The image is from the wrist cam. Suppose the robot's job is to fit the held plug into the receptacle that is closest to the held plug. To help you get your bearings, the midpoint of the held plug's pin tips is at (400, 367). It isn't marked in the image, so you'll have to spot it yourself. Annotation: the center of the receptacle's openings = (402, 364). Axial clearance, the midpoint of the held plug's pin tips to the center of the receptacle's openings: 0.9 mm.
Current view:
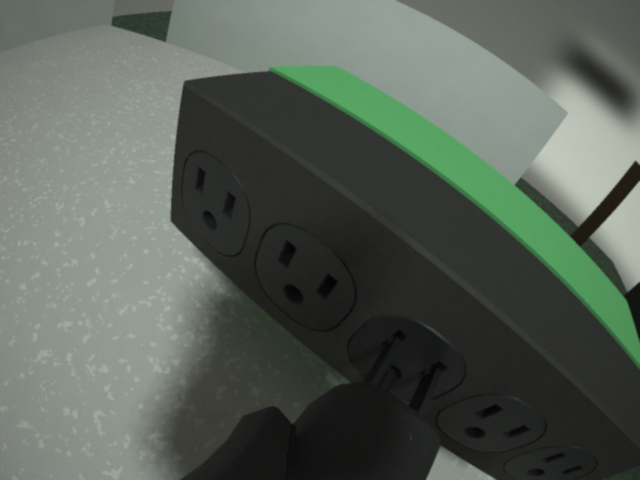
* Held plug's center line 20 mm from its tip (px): (365, 431)
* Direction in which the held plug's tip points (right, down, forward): [0.53, -0.45, 0.72]
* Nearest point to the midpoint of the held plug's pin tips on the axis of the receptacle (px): (401, 366)
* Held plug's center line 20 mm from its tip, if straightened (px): (365, 430)
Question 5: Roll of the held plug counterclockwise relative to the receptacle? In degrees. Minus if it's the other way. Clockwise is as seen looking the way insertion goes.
0
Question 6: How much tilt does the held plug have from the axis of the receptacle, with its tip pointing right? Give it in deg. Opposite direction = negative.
0
